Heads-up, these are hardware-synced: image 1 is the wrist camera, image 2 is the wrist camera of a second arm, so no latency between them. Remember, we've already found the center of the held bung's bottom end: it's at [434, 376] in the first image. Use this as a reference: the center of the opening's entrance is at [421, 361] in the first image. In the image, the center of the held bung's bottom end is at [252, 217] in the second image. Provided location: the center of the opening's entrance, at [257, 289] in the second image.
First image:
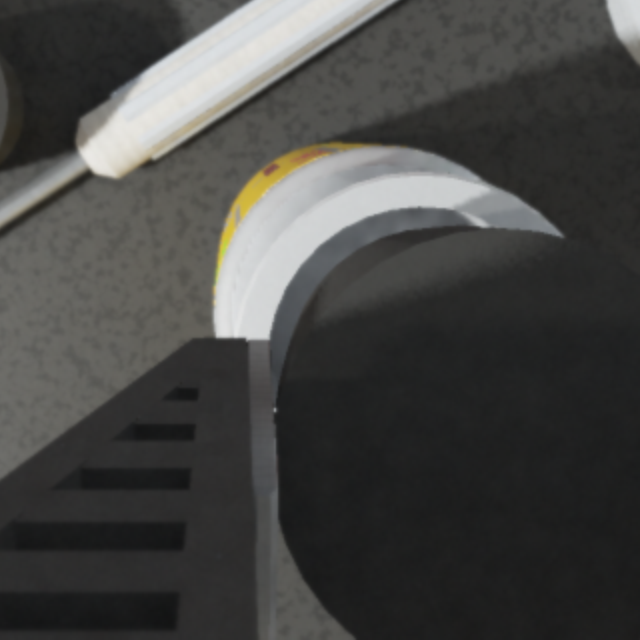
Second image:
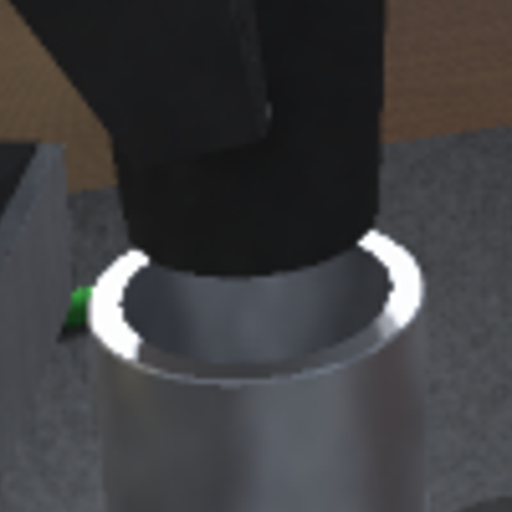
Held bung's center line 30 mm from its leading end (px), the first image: [490, 446]
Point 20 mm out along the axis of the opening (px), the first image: [451, 397]
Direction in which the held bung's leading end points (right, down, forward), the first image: [-0.02, -0.02, 1.00]
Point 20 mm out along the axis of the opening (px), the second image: [247, 127]
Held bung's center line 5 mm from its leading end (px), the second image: [250, 176]
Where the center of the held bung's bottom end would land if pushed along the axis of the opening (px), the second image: [257, 289]
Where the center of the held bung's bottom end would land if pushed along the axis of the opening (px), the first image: [422, 361]
